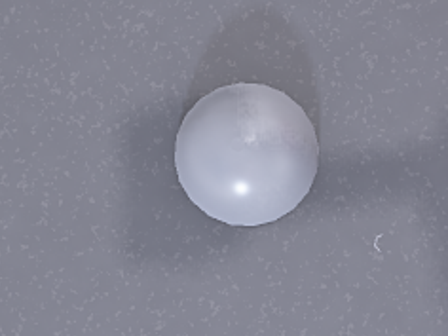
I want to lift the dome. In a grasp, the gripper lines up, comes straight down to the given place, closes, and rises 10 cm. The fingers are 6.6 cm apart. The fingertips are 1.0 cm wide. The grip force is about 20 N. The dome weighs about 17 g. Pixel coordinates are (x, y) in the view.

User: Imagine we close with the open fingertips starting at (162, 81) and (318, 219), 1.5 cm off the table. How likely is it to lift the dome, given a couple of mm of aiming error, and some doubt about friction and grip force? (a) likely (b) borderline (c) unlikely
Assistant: b
